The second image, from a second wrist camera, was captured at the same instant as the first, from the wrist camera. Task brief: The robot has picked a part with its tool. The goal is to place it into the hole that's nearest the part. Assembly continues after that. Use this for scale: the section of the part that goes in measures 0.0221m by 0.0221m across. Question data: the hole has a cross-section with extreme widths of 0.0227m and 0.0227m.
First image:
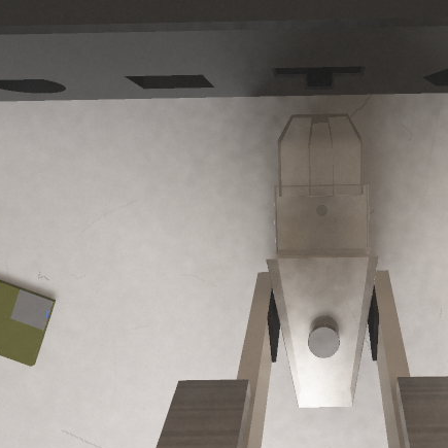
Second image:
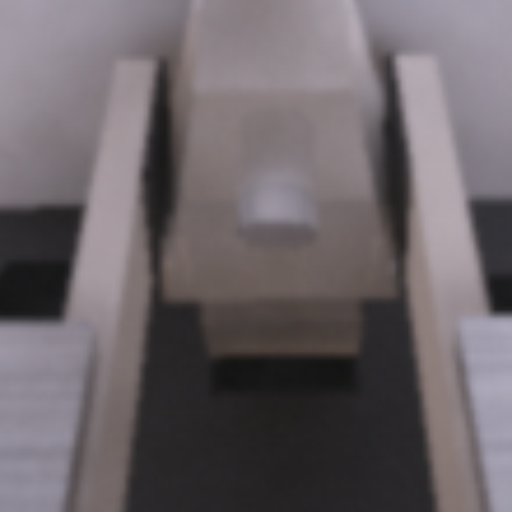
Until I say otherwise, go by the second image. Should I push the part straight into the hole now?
Yes. It's lined up and straight, so push it straight in.

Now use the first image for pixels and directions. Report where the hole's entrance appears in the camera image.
(319, 79)

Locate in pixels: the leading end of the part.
(319, 118)

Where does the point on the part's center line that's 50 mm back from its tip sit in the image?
(323, 293)

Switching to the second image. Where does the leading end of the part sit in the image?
(283, 297)

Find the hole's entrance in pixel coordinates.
(284, 319)

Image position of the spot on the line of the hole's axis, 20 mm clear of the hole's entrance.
(282, 278)

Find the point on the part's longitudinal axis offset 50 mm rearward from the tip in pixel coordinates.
(277, 164)

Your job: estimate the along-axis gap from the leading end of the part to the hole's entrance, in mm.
11 mm

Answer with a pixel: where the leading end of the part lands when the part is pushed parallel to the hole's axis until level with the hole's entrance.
(283, 318)

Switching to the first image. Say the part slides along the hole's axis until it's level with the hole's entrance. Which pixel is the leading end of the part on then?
(319, 79)

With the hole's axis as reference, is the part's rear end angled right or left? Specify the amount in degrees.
0°

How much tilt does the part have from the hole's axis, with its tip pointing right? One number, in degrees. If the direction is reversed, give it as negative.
0
